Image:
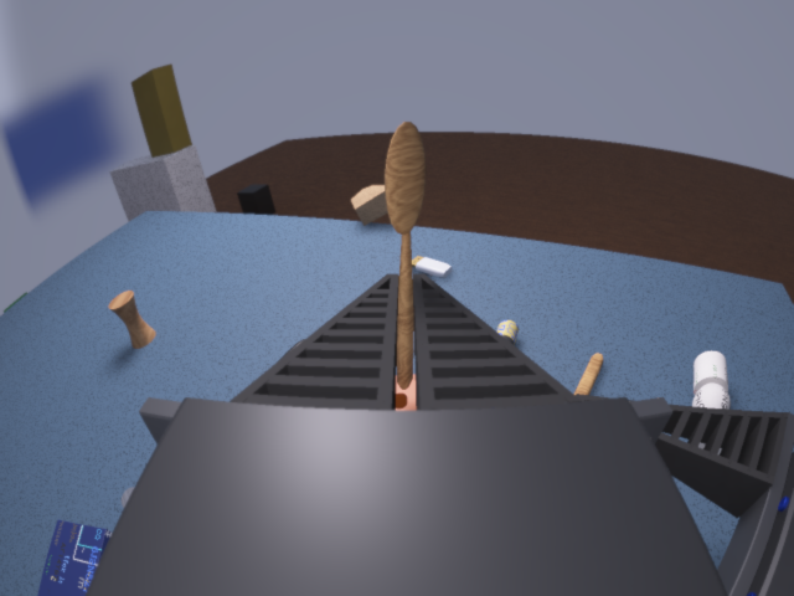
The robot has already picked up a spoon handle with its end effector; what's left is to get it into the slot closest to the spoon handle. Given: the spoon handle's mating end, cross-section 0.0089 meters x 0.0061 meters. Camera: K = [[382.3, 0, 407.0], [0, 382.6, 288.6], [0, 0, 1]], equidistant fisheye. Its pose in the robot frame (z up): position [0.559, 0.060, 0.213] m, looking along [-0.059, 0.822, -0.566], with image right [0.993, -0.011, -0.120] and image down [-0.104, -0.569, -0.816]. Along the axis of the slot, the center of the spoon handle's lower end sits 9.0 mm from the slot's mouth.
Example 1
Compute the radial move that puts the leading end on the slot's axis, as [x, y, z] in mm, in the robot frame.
[-3.6, -1.4, 0.0]
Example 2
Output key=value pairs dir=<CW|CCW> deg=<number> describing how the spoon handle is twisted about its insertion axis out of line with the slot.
dir=CW deg=29.7
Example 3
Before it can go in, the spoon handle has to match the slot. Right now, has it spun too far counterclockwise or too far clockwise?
clockwise
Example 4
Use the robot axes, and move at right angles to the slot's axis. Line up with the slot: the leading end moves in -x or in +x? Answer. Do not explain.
-x
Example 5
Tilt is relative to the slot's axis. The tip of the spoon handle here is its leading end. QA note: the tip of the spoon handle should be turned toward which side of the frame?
Right
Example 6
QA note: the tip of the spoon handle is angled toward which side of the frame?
Left
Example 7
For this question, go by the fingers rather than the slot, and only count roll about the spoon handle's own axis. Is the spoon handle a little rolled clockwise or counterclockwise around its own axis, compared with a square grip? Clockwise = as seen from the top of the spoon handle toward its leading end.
Clockwise
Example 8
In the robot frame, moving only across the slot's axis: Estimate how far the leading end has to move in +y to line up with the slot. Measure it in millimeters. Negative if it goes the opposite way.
-1.4
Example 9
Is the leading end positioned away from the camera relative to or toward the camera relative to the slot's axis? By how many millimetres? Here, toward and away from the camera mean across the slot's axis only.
0.8 mm away
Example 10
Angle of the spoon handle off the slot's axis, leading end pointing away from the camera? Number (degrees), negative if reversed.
-6.5
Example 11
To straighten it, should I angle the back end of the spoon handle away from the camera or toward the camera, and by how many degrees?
Toward the camera, 6.5 degrees
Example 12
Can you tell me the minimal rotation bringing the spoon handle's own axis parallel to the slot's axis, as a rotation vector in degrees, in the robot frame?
[8, -8, 0]
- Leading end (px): [404, 386]
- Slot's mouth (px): [399, 400]
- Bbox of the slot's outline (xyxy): [392, 392, 407, 409]
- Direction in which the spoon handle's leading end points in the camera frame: [-0.01, 0.89, 0.45]
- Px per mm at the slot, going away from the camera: 1.6
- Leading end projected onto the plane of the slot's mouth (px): [407, 398]
